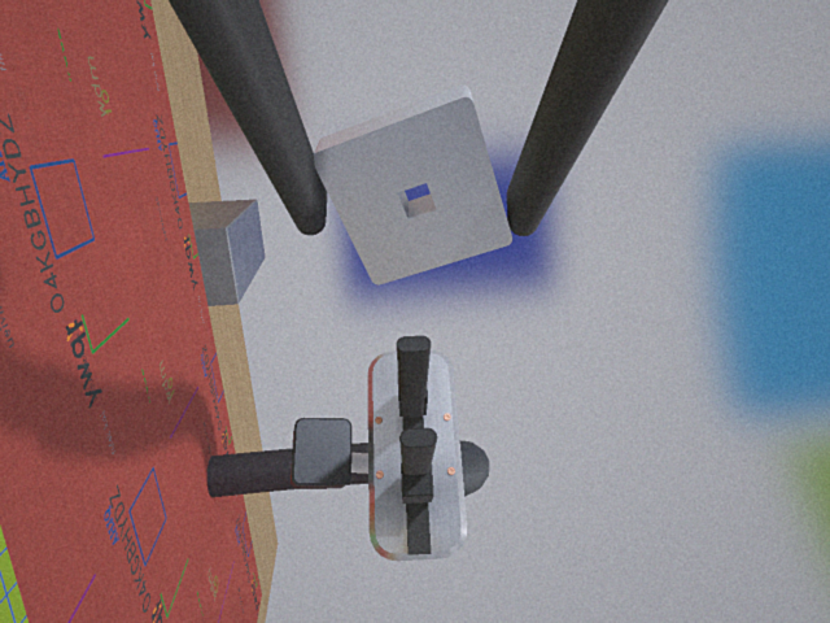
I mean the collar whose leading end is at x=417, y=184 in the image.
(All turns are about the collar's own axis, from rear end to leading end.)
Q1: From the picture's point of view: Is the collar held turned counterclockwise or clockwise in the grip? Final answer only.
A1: counterclockwise

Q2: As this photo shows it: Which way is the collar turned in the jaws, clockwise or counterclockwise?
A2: counterclockwise

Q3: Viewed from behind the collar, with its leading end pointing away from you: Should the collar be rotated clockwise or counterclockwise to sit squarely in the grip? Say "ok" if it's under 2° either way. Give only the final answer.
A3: clockwise
